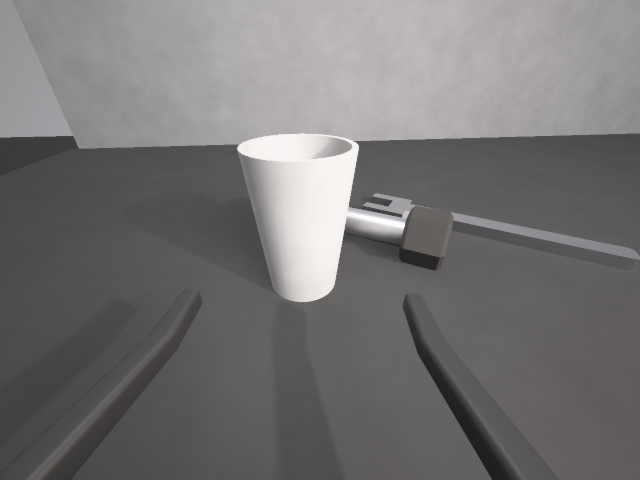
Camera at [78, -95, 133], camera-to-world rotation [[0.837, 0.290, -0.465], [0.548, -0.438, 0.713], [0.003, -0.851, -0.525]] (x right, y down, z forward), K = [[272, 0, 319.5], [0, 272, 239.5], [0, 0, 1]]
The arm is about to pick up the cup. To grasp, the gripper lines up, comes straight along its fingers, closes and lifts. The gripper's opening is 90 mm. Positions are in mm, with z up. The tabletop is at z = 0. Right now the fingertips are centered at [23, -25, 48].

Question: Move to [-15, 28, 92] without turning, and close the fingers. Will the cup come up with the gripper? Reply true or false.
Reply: true

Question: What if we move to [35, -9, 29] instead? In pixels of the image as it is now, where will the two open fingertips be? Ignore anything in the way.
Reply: [252, 314] and [432, 318]

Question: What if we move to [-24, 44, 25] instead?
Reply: [247, 240] and [367, 242]

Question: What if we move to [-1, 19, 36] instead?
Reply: [241, 254] and [385, 256]

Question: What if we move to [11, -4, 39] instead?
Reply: [223, 277] and [392, 280]

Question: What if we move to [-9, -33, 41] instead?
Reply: [148, 291] and [331, 294]

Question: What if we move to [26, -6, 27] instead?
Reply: [244, 307] and [414, 311]

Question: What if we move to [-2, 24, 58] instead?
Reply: [241, 219] and [392, 221]
